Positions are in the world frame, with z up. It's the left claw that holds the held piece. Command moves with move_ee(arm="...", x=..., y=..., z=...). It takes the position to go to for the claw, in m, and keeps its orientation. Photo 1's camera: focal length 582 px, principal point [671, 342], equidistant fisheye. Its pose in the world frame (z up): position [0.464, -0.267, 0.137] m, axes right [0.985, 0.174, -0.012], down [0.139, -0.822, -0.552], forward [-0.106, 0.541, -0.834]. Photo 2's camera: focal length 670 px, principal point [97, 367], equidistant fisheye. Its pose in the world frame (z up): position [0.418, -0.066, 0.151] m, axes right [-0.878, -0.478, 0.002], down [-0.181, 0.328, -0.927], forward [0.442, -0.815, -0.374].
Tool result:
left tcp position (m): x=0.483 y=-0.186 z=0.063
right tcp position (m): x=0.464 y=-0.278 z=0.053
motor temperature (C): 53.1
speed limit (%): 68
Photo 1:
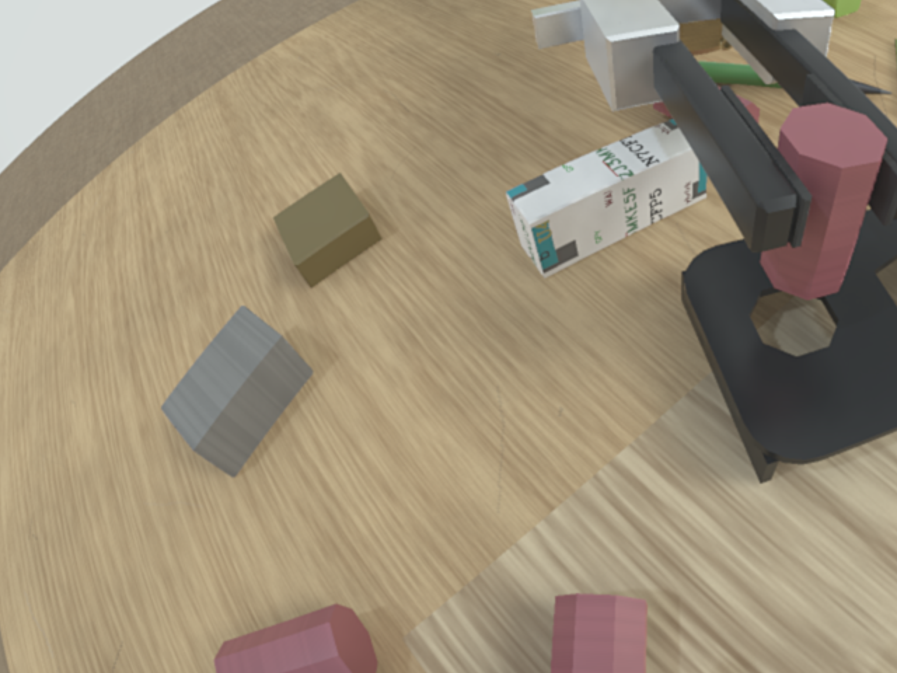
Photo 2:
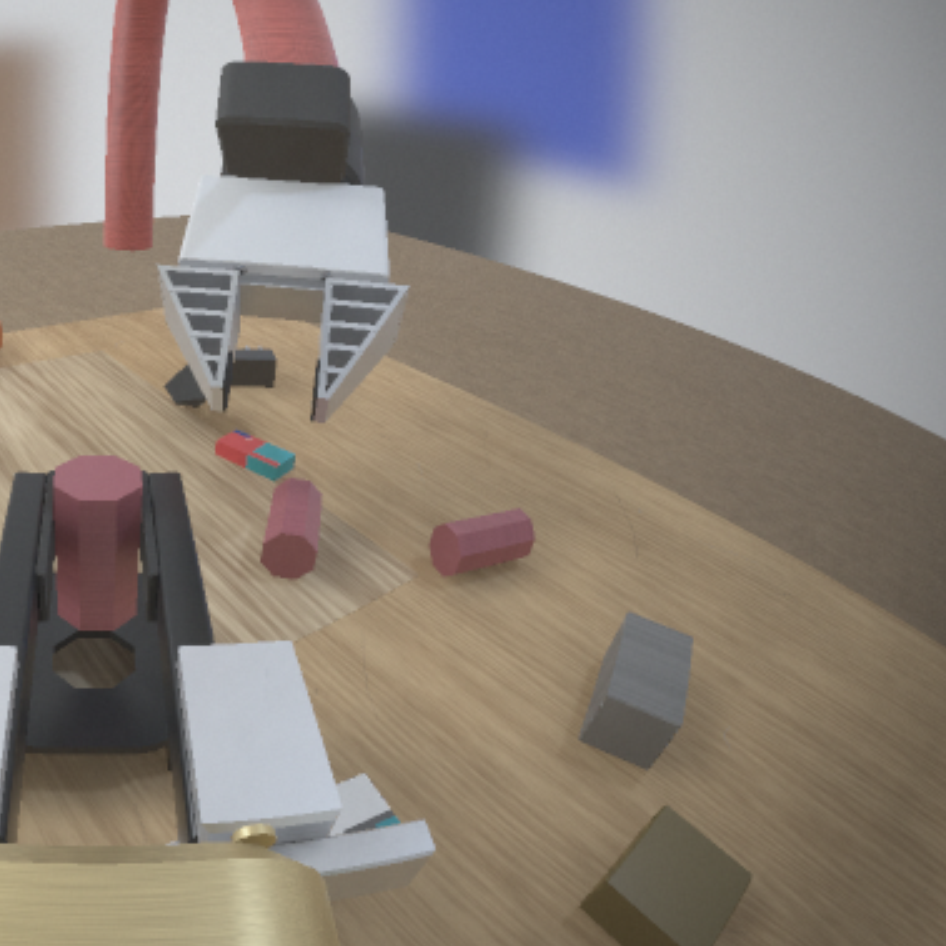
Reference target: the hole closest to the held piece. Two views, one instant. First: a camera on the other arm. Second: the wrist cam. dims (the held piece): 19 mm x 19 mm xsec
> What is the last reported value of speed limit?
68%
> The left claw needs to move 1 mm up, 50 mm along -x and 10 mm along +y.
move_ee(arm="left", x=0.433, y=-0.176, z=0.064)
